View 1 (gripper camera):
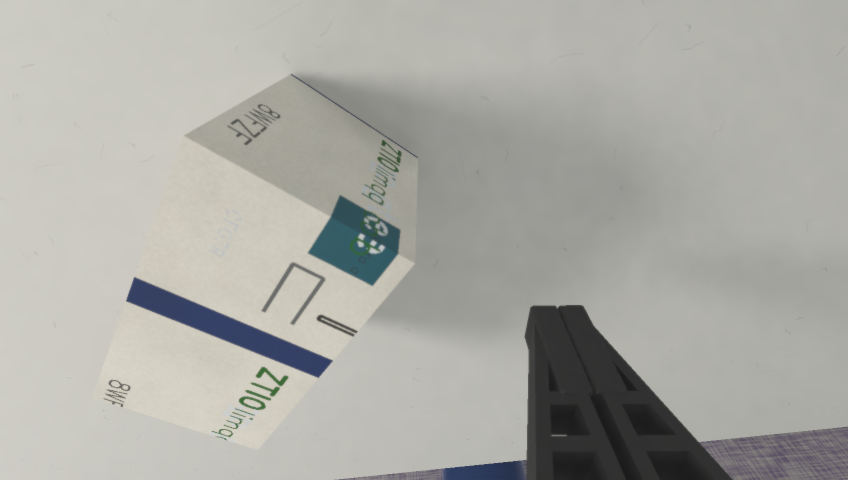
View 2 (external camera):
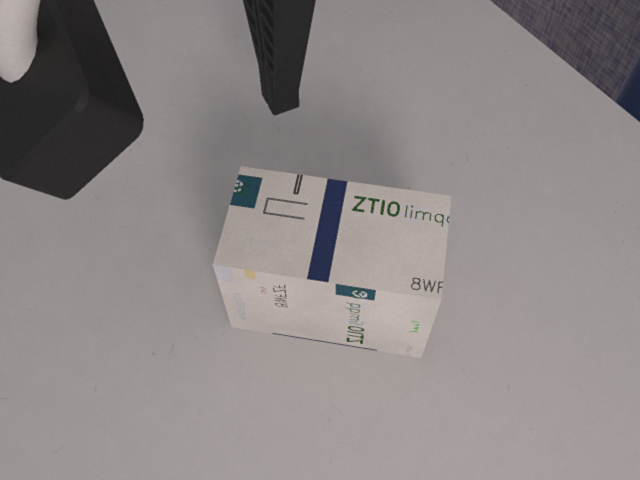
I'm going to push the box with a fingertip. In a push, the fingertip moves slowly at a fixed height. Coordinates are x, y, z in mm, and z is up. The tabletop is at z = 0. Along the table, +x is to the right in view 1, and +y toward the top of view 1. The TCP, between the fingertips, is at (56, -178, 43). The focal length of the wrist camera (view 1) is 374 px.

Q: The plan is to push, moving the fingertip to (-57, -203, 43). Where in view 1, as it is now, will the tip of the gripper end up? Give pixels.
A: (188, 377)

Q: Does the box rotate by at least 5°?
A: Yes.

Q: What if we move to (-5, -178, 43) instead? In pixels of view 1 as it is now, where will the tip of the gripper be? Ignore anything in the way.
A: (337, 321)

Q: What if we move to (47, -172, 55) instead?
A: (533, 337)

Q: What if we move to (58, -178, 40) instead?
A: (555, 314)

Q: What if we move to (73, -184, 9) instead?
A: (567, 265)

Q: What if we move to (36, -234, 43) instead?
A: (469, 431)

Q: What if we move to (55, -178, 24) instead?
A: (532, 280)
